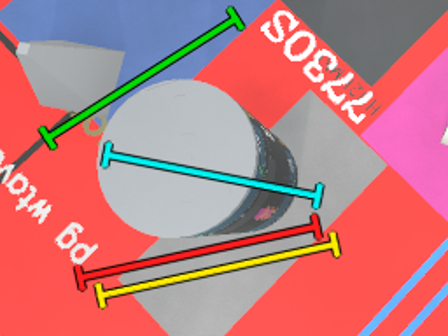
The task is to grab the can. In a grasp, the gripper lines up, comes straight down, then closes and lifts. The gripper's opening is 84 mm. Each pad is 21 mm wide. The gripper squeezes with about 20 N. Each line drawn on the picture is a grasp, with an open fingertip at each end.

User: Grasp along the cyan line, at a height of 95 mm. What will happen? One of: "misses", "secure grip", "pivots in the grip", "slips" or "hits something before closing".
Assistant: secure grip
